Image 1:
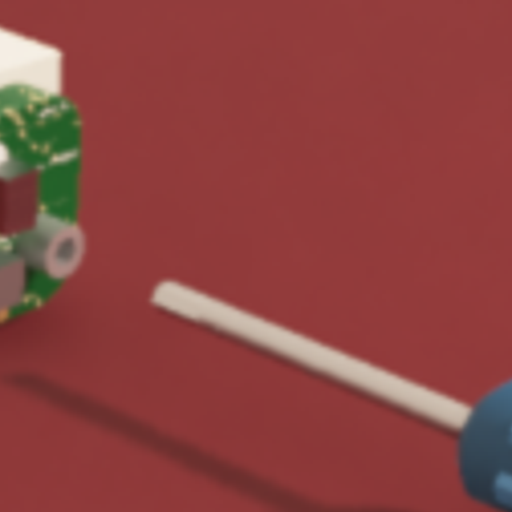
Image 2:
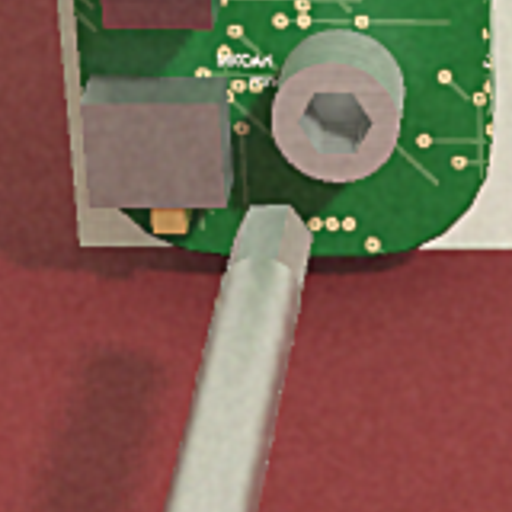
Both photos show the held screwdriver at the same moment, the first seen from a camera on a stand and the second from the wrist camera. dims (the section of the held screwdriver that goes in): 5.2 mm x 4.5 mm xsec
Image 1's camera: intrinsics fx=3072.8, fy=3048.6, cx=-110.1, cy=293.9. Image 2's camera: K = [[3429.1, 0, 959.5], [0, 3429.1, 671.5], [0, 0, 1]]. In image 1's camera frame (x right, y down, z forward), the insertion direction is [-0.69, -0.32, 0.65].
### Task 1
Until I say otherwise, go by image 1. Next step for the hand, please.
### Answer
Twist the held screwdriver 4° clockwise, as seen from its rear end. Shift the held screwdriver 2 mm away from the camera. Then slide it straight in.
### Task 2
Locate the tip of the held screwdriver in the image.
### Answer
(161, 295)
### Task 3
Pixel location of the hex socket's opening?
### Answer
(65, 252)
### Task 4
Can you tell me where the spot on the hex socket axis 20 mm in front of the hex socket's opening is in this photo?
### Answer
(152, 289)
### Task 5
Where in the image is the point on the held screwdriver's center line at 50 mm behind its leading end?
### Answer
(404, 398)
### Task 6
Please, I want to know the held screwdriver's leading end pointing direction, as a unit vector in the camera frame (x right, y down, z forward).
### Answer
[-0.69, -0.32, 0.65]
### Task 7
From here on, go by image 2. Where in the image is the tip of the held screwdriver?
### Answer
(274, 235)
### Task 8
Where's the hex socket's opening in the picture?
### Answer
(335, 122)
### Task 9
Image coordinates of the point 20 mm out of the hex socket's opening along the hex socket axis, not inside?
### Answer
(314, 226)
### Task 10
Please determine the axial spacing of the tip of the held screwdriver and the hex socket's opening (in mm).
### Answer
24 mm
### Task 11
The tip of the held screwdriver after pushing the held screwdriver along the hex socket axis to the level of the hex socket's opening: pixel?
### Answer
(302, 109)
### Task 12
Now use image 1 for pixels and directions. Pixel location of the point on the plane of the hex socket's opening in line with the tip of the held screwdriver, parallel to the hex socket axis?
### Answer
(56, 250)
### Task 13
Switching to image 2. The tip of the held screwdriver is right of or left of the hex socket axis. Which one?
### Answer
left
